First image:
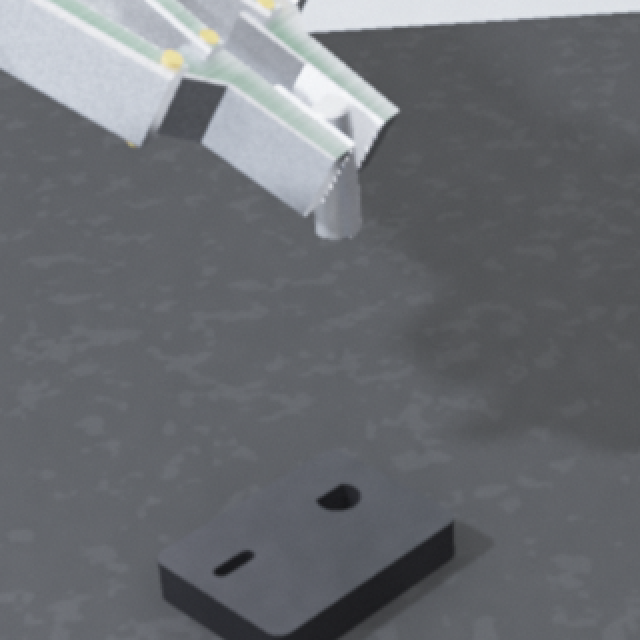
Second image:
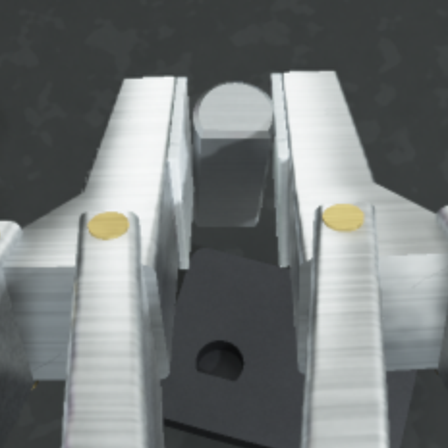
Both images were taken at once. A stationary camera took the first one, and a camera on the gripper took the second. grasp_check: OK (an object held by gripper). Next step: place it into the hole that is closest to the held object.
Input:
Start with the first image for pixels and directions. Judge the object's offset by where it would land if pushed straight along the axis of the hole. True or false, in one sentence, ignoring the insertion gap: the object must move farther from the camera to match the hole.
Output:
True, it must move farther from the camera.
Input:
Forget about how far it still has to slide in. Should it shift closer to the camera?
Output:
No
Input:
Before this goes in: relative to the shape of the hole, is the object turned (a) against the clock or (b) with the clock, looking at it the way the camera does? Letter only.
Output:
a
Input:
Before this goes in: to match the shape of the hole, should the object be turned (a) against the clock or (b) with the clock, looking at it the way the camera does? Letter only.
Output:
b
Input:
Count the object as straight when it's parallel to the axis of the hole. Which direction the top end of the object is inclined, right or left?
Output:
It is inclined to the left.
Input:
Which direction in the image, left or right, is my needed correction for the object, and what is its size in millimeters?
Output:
Left, 3.9 mm
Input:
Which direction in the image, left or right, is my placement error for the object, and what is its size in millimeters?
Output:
Right, 3.9 mm
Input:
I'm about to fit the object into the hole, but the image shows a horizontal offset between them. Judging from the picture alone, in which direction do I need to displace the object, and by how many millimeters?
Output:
Left, 3.9 mm.
